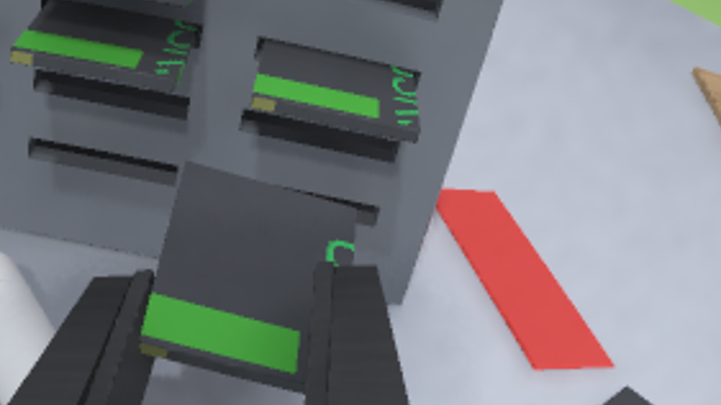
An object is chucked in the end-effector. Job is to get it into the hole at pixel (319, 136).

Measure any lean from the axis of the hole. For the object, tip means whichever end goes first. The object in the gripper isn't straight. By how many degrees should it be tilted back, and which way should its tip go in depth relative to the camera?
10°, tip away from the camera
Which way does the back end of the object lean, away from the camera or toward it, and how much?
Away from the camera, 10 degrees.
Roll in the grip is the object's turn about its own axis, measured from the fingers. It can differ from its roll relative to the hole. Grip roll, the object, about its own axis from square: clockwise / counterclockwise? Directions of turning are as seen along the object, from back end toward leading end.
Clockwise
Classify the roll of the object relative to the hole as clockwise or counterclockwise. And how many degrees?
Clockwise, 6 degrees
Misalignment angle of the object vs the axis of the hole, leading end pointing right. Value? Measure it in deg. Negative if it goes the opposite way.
1
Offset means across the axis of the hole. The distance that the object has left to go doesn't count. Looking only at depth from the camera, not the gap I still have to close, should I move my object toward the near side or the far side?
Toward the far side.
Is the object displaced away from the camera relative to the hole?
No
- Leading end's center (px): [270, 189]
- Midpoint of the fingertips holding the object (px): [237, 296]
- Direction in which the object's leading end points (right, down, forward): [0.05, -0.72, 0.69]
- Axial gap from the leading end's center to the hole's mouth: 28 mm
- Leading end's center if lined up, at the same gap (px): [313, 228]
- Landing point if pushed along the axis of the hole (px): [283, 101]
